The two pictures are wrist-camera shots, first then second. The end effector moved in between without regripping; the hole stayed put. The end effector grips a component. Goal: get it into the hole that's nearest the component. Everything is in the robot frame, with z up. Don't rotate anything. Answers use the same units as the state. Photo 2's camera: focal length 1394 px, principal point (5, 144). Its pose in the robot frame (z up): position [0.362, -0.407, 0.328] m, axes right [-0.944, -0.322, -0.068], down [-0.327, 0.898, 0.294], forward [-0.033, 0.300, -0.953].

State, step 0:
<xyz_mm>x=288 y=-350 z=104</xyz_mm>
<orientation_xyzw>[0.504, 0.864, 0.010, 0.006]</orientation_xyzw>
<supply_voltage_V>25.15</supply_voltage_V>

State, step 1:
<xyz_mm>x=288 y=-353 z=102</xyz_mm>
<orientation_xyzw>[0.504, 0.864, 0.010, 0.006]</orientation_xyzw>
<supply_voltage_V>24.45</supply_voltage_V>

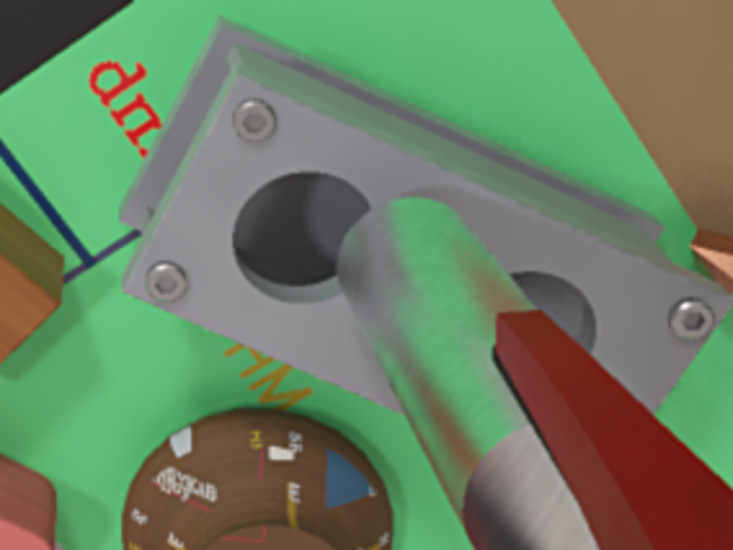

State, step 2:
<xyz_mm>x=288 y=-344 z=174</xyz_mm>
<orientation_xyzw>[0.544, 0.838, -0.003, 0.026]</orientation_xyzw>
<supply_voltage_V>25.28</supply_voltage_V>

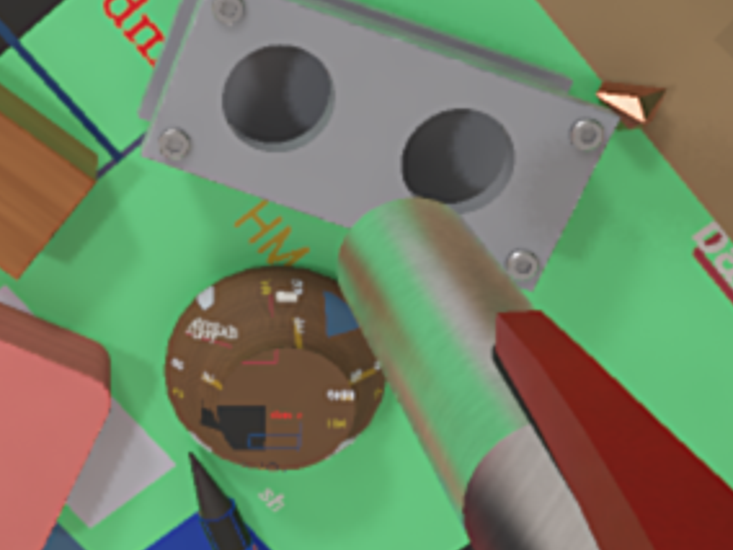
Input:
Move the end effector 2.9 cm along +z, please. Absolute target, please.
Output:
x=288 y=-344 z=203
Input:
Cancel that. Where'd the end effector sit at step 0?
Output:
x=288 y=-350 z=104
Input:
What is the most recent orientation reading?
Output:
[0.544, 0.838, -0.003, 0.026]
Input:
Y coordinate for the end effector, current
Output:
-344 mm
